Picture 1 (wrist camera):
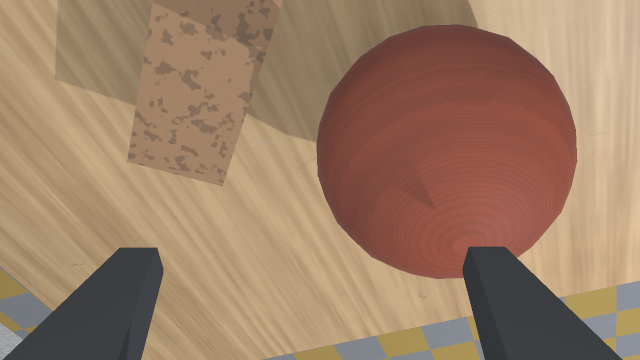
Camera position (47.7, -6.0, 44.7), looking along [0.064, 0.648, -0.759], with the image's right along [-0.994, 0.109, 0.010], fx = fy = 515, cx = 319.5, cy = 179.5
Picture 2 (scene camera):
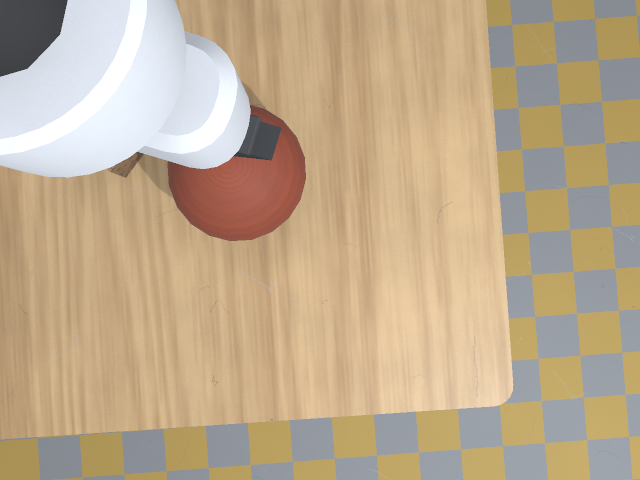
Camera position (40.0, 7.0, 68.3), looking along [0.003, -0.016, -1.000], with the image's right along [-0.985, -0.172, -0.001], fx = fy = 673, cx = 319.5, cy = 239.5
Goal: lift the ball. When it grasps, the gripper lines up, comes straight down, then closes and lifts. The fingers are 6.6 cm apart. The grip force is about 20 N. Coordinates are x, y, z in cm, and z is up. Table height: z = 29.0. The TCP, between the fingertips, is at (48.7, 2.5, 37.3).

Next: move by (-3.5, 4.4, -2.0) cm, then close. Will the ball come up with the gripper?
No.

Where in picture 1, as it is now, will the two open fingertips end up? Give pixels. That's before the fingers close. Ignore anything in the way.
(337, 293) and (559, 293)

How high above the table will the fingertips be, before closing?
6.3 cm

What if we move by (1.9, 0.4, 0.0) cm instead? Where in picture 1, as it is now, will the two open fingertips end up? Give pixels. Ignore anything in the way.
(81, 276) and (377, 275)

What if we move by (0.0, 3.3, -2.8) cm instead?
(216, 259) and (436, 259)

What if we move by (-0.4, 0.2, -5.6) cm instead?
(217, 118) and (436, 118)

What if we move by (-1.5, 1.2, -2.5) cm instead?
(252, 211) and (499, 211)

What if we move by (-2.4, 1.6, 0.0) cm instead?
(284, 295) and (565, 295)
